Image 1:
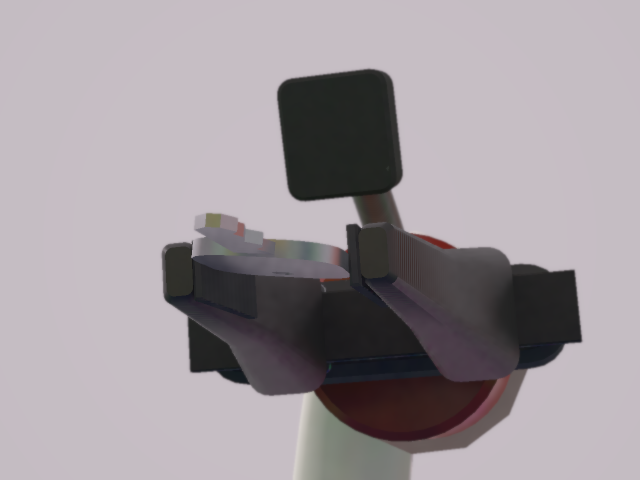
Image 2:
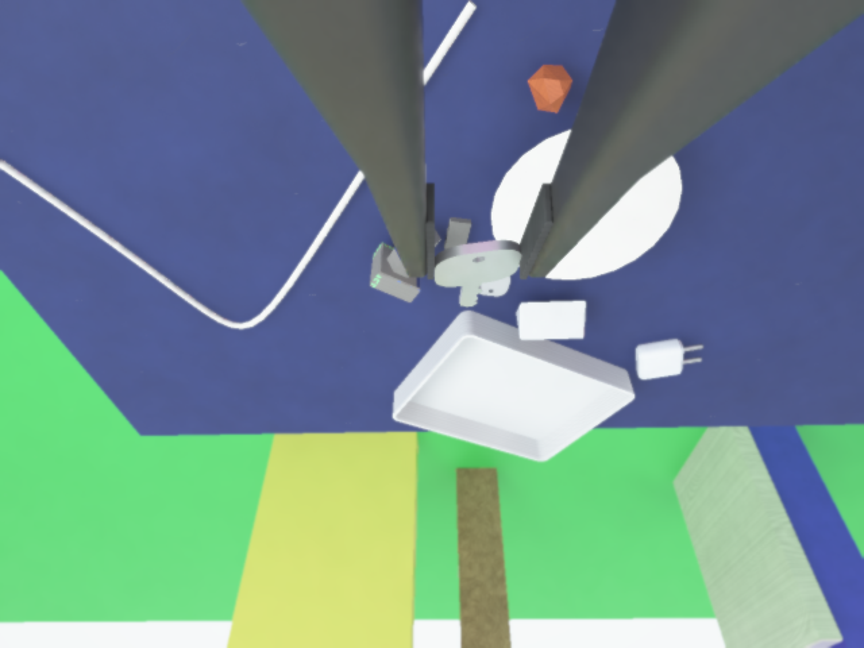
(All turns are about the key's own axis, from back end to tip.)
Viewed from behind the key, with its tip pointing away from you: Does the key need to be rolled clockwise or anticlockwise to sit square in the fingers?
Clockwise

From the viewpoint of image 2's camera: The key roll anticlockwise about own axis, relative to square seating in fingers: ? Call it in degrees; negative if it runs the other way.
8.1
